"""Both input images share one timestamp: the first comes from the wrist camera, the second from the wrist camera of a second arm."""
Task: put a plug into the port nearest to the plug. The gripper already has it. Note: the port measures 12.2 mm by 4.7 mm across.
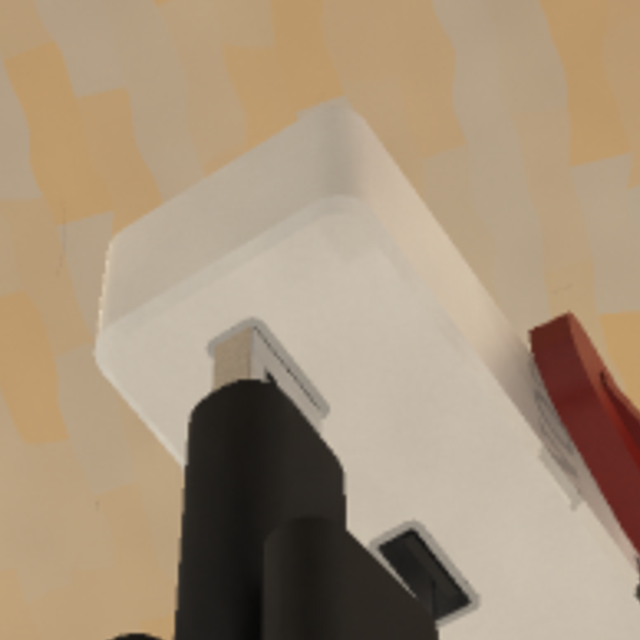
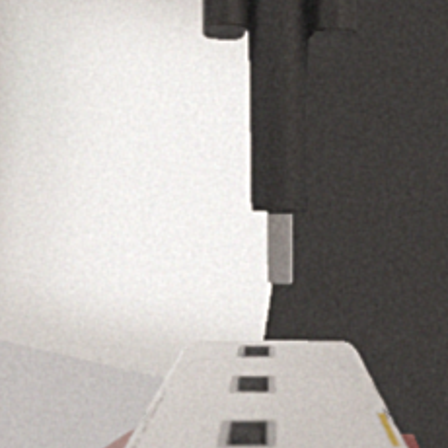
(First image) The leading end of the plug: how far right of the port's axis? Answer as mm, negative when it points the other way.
-0.1

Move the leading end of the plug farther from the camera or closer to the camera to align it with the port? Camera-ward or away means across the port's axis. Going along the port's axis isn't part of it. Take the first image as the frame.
Farther
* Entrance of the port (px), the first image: (268, 379)
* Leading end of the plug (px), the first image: (267, 379)
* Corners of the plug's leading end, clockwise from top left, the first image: (212, 346), (251, 323), (322, 412), (283, 434)
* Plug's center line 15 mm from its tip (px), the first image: (266, 468)
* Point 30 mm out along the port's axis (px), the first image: (267, 554)
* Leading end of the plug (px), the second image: (279, 280)
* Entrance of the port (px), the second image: (256, 351)
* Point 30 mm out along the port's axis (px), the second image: (254, 175)
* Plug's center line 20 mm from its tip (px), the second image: (278, 165)
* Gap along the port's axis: 12.0 mm
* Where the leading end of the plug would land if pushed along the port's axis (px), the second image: (279, 346)
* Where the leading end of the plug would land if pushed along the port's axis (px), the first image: (268, 316)

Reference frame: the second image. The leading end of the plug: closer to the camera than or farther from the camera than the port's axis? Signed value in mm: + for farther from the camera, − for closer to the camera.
+6.1

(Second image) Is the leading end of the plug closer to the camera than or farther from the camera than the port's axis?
Farther
